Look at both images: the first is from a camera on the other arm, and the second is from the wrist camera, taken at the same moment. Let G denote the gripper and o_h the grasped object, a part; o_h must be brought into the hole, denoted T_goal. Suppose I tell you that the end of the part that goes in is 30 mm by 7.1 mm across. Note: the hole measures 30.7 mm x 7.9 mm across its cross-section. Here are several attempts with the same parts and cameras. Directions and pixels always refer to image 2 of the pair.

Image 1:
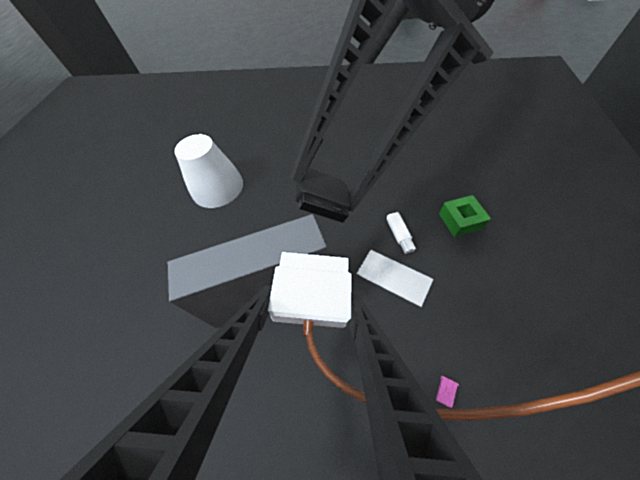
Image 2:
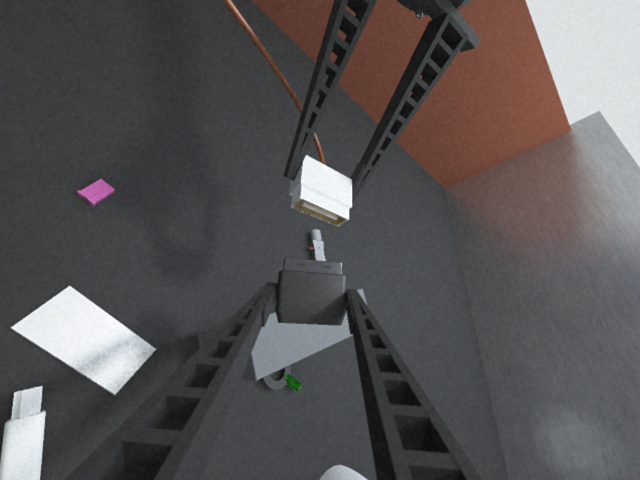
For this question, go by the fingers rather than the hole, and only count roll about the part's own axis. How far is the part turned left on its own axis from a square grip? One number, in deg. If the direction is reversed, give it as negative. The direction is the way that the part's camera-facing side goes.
-9
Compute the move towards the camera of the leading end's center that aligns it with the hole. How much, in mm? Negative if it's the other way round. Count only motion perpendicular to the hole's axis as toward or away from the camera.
-1.5
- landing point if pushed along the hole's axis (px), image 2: (316, 211)

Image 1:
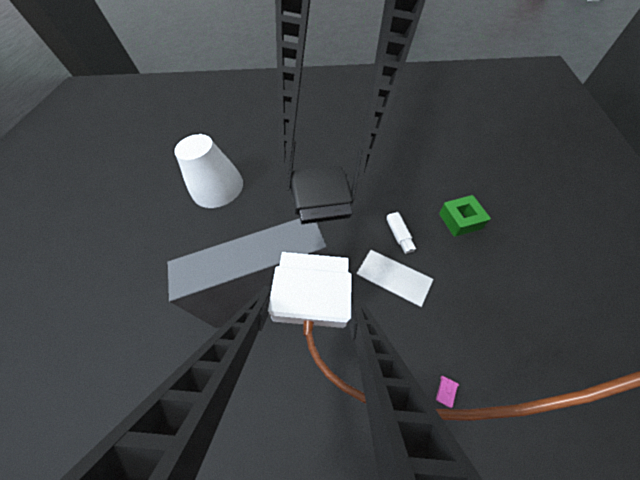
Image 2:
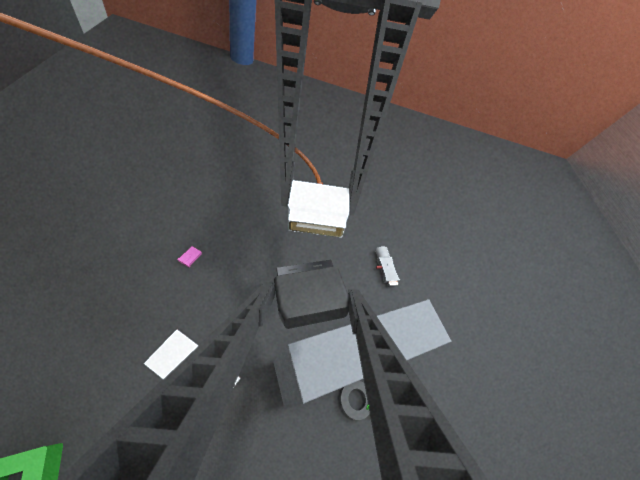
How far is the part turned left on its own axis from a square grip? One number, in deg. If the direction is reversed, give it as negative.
1
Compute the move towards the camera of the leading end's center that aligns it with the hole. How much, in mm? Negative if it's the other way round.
-0.4
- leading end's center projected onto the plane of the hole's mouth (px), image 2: (308, 227)

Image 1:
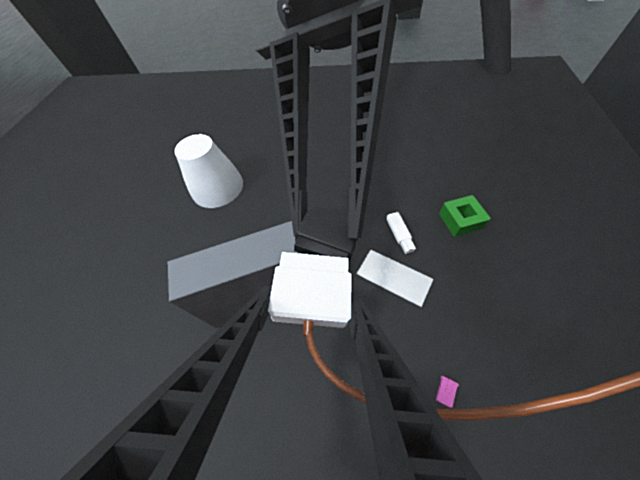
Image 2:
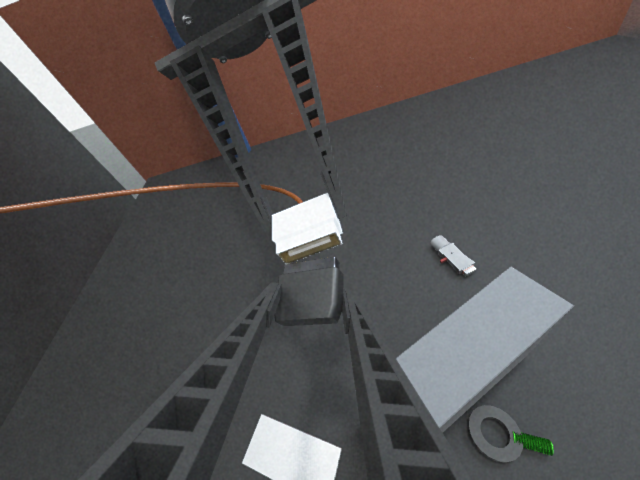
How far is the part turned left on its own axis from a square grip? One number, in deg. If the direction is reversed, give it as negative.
28
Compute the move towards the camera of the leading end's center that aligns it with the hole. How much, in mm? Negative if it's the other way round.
6.2
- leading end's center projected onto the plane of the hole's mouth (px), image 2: (310, 256)

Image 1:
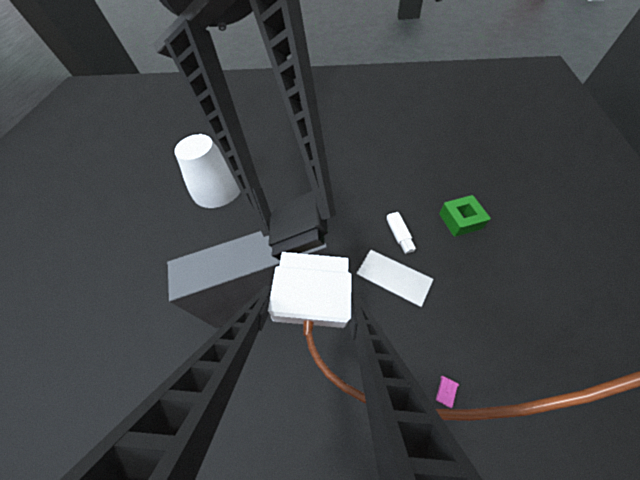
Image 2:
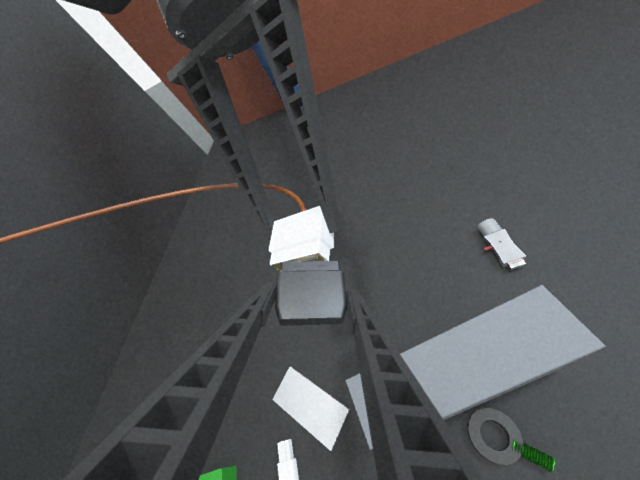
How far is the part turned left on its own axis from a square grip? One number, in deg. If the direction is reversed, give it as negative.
0
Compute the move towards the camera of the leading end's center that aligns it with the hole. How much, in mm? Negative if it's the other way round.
-7.3
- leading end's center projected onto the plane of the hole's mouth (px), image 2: (310, 258)

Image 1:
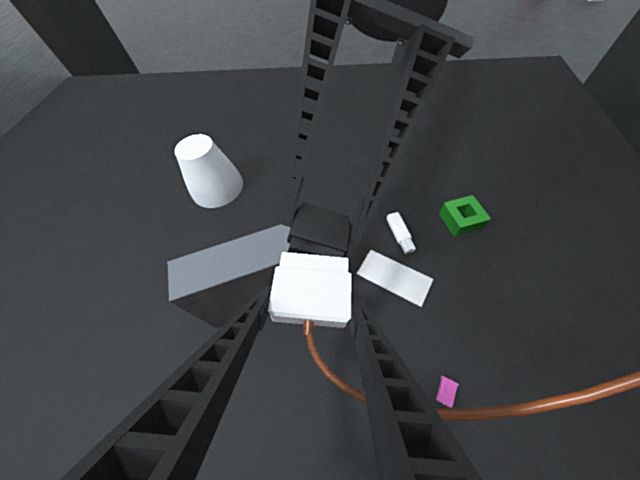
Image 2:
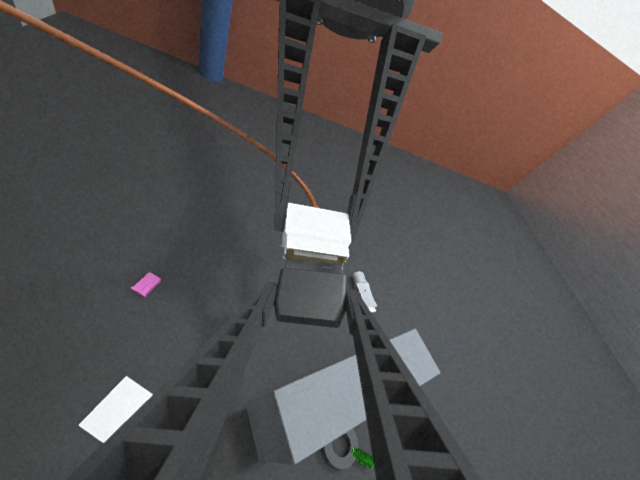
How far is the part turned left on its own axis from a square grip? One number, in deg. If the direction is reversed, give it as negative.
0
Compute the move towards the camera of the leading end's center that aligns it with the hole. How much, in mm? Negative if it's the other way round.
2.5
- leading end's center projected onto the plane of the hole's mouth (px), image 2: (314, 260)
